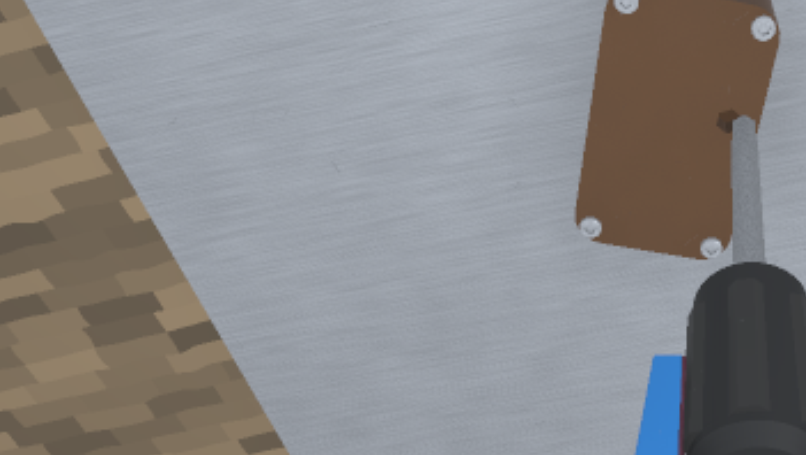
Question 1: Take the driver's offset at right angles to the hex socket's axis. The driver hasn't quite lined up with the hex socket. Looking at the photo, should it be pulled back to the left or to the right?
It should be pulled back to the left.
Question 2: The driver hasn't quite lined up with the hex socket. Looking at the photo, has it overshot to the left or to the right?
It has overshot to the right.
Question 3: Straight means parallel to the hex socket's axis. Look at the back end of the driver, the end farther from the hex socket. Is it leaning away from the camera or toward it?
Away
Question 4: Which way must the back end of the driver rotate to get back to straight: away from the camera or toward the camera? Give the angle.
Toward the camera, 5°
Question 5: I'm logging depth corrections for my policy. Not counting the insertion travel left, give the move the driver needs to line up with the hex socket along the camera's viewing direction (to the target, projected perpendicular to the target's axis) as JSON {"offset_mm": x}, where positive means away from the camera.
{"offset_mm": 2.9}
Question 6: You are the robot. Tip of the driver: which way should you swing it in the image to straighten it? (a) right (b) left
b
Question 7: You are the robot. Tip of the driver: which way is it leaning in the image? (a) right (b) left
a
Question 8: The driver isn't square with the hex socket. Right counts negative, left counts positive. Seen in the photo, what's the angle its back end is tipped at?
2°
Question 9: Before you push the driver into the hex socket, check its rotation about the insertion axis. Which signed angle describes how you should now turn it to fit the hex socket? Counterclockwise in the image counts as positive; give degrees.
-12°
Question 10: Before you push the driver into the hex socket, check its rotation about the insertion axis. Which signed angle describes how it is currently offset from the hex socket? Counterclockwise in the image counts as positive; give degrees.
+12°
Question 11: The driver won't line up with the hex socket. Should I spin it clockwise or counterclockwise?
Spin it 12° clockwise.
